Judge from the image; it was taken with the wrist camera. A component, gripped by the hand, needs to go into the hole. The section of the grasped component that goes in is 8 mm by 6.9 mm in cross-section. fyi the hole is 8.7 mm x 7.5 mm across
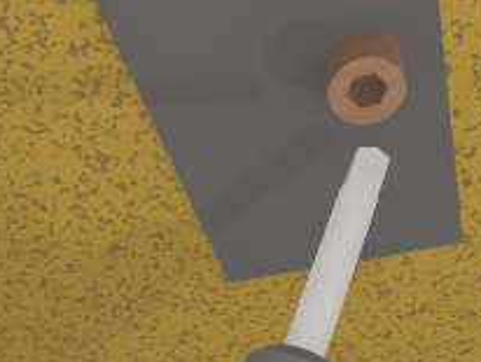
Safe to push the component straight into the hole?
Not yet. Swing the component's rear end 20 degrees right and 11 degrees closer to the camera, pivoting on its tip. Move the component 0.0093 m closer to the camera. Then push it straight in.

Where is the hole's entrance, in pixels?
[366, 92]

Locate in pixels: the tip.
[372, 156]

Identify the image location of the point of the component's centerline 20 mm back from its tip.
[345, 233]

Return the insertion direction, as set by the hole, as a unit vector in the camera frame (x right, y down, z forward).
[0.07, -0.79, 0.61]

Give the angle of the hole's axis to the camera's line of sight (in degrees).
35

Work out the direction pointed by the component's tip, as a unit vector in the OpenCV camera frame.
[0.35, -0.87, 0.35]

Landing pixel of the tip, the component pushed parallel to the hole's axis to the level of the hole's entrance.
[369, 128]
